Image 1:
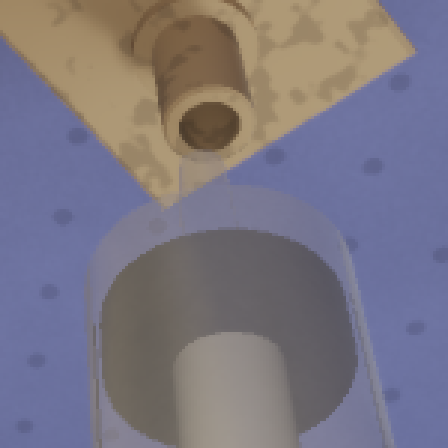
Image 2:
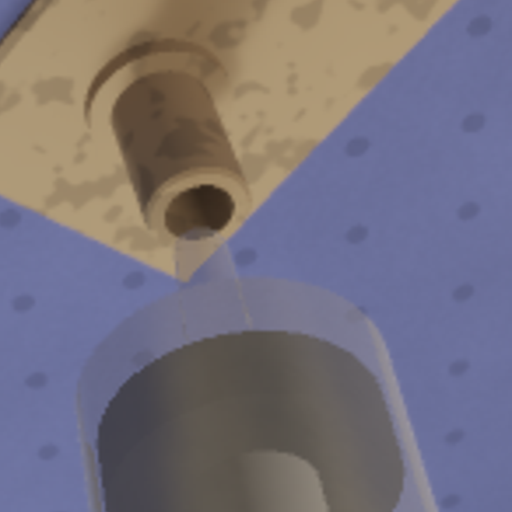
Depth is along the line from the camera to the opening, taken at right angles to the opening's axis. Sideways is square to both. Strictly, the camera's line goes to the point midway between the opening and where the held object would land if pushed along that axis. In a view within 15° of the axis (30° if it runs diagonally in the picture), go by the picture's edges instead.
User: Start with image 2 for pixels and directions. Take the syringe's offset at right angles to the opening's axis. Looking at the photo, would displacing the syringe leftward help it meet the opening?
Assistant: No
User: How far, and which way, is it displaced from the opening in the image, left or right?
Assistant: 1.0 mm left
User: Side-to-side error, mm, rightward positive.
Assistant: -1.0 mm
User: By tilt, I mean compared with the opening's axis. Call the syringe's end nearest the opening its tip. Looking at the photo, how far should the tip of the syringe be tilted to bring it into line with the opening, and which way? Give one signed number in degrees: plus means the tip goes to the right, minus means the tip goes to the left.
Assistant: -5°
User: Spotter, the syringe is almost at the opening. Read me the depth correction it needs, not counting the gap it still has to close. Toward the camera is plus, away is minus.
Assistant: -1.4 mm
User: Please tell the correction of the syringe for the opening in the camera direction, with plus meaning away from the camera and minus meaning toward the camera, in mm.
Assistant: +1.4 mm
